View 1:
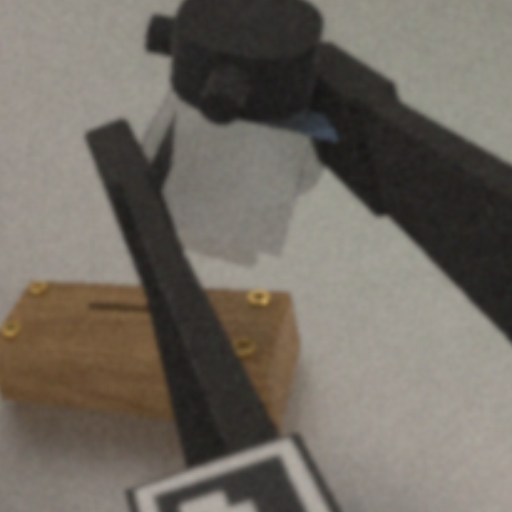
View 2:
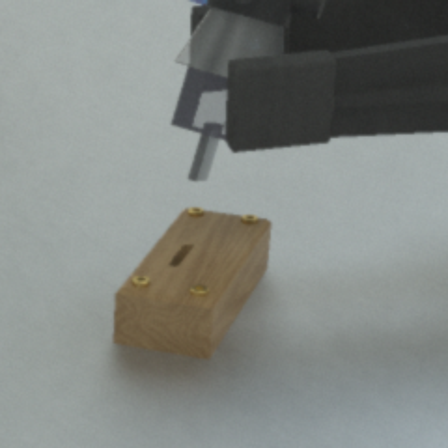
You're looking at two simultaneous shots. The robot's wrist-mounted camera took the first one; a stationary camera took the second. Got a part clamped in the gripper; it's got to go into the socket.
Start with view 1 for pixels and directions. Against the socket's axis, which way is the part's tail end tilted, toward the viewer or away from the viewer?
Toward
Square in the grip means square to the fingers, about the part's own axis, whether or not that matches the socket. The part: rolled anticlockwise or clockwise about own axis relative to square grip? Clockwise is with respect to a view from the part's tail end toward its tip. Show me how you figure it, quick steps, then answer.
Across its tip, its midline runs from (182, 245) to (253, 264)
Square in the fingers, that would run from (182, 260) to (252, 248)
So it's rolled about 34° clockwise
=> Clockwise
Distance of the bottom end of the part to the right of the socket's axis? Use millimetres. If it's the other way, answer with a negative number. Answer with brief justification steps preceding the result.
Tip at (217, 254), socket at (120, 306)
Gap along the axis ≈ 13.3 mm
Pushed straight in, it lands at (228, 304)
Its miss has a component of 105.4 px to the right
Scale that way ≈ 4.43 px/mm
Offset = 105.4 / 4.43 = 23.8 mm
=> 23.8
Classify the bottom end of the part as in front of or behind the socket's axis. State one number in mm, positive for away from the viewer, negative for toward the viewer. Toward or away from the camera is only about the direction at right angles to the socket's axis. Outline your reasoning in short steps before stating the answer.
View 1: tip at (217, 254), socket at (120, 306)
View 2: tip at (197, 179), socket at (180, 254)
Let g be the gap along the axis, d the offset away from view 1's camera, and s the offset to the right in view 1
s ≈ 23.8 mm
In view 1 it looks 5.6 mm out along the axis: 0.82 g + 0.58 d - 0.04 s = 5.6
In view 2 it looks 3.4 mm across the axis (right is positive): -0.99 d - 0.17 s = 3.4
Solving: g = 13.3 mm, d = -7.5 mm
=> -7.5
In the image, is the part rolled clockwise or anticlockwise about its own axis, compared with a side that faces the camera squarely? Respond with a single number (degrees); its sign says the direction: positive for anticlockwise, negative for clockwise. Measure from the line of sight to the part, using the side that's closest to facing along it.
-8
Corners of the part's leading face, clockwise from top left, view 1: (183, 241), (255, 260), (252, 268), (180, 249)
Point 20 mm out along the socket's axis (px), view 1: (100, 235)
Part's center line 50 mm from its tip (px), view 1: (242, 68)
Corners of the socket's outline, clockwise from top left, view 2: (184, 243), (193, 245), (177, 266), (167, 265)
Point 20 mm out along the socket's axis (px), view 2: (185, 187)
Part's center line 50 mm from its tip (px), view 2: (249, 7)
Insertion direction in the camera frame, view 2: [0.02, 0.87, 0.50]
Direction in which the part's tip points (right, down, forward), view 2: [-0.25, 0.93, 0.28]
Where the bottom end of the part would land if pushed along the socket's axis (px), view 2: (194, 222)
